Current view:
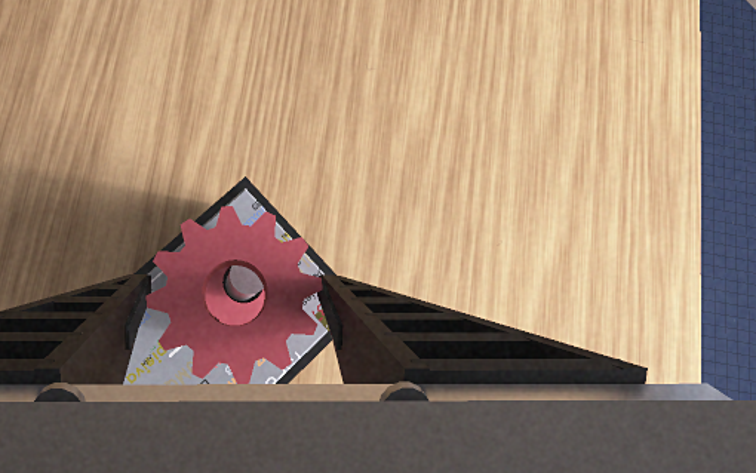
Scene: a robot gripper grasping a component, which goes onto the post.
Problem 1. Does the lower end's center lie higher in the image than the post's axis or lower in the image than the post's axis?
lower
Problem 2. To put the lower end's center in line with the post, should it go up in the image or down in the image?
up
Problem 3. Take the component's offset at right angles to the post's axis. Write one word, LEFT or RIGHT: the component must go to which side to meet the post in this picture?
RIGHT
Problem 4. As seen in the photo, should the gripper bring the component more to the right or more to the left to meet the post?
It should bring it more to the right.
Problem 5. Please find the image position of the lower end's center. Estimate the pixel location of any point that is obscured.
[234, 295]
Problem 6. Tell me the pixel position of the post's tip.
[249, 275]
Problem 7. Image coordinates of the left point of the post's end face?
[229, 274]
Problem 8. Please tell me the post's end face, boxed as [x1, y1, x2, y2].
[229, 255, 268, 294]
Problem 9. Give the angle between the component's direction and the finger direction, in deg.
22
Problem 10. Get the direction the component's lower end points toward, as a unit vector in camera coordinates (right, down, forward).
[-0.04, 0.20, 0.98]
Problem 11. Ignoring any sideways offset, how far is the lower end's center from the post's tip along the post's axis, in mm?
Hard to tell from nearly end-on: about 27 to 45 mm. A side view would settle it.
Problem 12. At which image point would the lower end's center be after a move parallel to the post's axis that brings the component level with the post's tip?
[230, 301]
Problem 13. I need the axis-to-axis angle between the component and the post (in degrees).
3
